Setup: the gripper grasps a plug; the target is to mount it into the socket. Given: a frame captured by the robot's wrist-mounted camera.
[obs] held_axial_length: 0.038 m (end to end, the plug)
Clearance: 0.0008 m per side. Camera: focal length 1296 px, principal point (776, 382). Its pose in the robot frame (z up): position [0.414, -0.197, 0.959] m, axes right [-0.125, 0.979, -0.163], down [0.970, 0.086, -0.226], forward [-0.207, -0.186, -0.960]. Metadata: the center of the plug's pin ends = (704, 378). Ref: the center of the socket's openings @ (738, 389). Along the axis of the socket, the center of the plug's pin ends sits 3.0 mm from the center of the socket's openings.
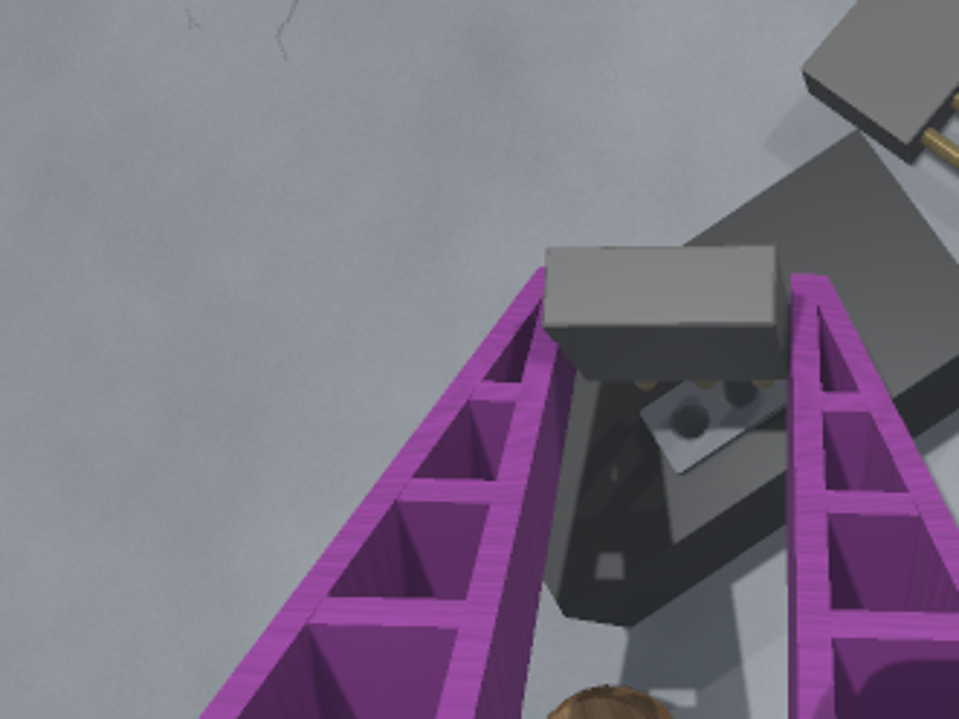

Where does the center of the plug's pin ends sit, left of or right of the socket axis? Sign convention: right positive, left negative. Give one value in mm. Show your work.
Tip at (704, 378), socket at (738, 389)
Gap along the axis ≈ 3.0 mm
Pushed straight in, it lands at (709, 383)
Its miss has a component of 29.1 px left
Scale that way ≈ 7.15 px/mm
Offset = 29.1 / 7.15 = 4.1 mm
Answer: -4.1
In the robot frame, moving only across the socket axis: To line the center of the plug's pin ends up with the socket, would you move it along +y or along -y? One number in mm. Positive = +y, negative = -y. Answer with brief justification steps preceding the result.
Move right ≈ 4.1 mm, along [-0.13, 0.99, 0.00]
Move down in the image ≈ 0.9 mm, along [0.99, 0.13, 0.00]
y: 4.1 × 0.99 + 0.9 × 0.13 = 4.2 mm
Answer: 4.2
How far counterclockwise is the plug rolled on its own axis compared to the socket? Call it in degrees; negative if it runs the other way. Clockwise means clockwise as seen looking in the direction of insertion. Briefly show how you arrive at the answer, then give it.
Across its tip, its midline runs from (635, 378) to (774, 378)
Matched to the socket, that would run from (645, 416) to (763, 341)
So it's rolled about 33° clockwise
Answer: -33
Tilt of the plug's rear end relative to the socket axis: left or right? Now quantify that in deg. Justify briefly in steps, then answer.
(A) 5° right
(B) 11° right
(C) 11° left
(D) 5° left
Tip at (704, 378)
30 mm back along its center line: (670, 309)
If it were straight, that would be at (647, 317)
The difference has a component of 22.7 px right
At about 8.61 px/mm, that's 22.7 / 8.61 = 2.6 mm
Its rear end leans asin(2.6 / 30) = 5° that way, so its tip points left
Answer: A
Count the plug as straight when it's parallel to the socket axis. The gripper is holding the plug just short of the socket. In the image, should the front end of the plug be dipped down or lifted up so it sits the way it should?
up
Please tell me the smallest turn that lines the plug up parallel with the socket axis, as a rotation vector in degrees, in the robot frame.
[5, 2, 0]
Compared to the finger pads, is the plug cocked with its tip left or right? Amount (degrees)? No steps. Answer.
6° right
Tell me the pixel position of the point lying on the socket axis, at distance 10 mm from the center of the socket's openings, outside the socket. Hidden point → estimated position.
(723, 371)
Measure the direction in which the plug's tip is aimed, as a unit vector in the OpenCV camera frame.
[0.08, 0.26, 0.96]
